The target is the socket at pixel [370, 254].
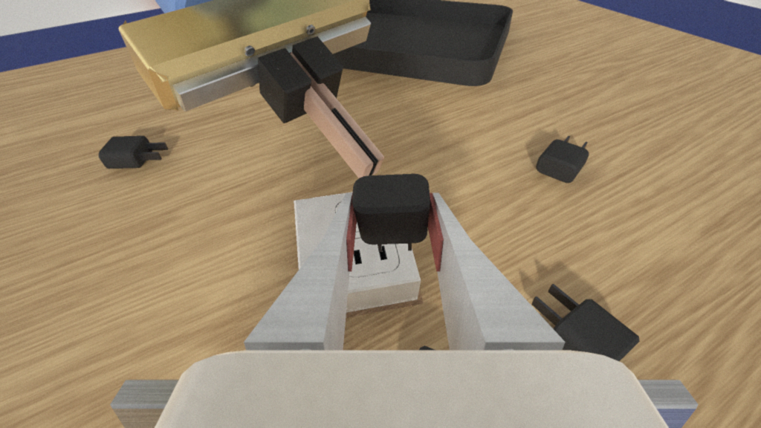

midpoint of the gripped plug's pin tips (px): (394, 245)
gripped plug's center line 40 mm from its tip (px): (390, 193)
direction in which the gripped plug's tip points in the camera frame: [0.07, 0.52, 0.85]
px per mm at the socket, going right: 2.0
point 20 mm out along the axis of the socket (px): (369, 232)
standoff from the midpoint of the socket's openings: 22.5 mm
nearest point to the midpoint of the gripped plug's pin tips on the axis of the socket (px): (368, 229)
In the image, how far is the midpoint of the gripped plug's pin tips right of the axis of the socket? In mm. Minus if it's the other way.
11.6
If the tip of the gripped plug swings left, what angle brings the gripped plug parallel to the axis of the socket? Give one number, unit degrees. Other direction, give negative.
4
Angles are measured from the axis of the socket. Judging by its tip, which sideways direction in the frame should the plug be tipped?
Left
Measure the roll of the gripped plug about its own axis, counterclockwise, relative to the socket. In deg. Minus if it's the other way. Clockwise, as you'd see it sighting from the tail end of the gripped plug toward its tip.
-11
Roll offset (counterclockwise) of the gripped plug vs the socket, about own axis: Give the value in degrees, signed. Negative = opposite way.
-11
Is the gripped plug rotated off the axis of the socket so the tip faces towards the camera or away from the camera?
away
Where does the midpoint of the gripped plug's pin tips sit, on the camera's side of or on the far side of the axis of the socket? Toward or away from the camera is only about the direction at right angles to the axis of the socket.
camera's side
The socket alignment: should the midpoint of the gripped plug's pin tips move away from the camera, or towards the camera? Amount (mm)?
away, 8.2 mm
